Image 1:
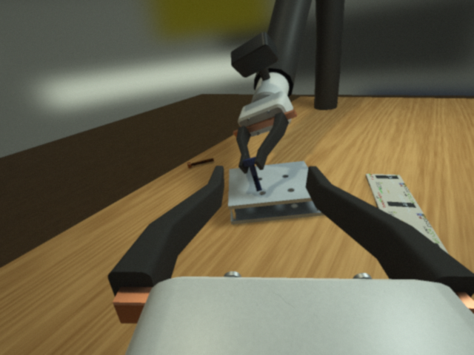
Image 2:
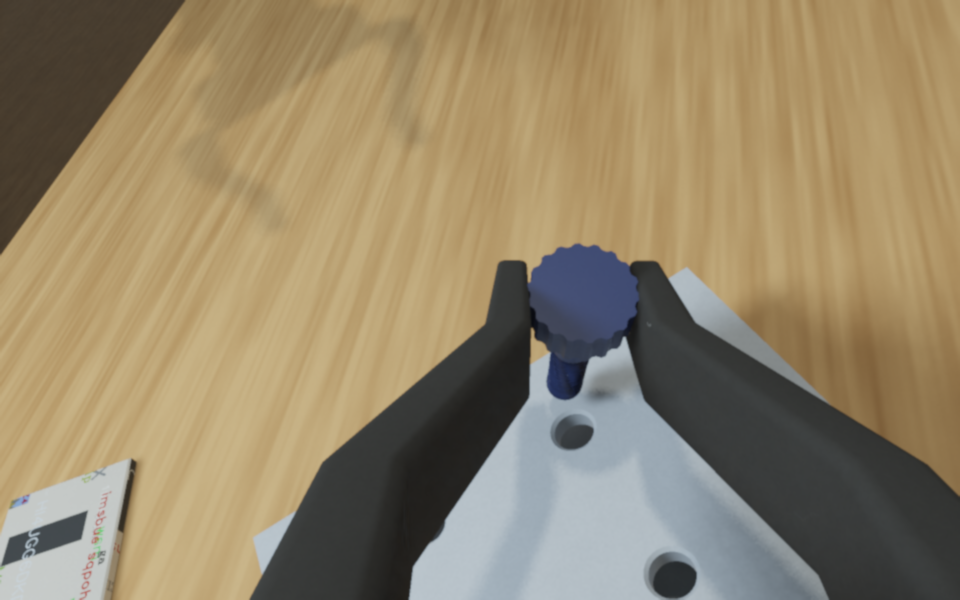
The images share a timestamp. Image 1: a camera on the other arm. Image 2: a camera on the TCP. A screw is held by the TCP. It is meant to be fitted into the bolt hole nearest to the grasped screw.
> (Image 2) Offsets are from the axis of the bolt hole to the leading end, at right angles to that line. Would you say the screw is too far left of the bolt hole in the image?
No
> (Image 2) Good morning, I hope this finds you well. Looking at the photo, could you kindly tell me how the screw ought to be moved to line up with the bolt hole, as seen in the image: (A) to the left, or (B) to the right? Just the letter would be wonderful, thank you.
A
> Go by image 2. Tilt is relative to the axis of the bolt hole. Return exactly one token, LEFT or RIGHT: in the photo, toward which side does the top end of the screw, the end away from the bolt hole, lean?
RIGHT
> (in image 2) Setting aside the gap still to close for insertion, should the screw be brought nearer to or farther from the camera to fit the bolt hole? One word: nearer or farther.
nearer
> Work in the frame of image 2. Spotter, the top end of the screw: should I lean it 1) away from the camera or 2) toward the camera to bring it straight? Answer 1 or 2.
1
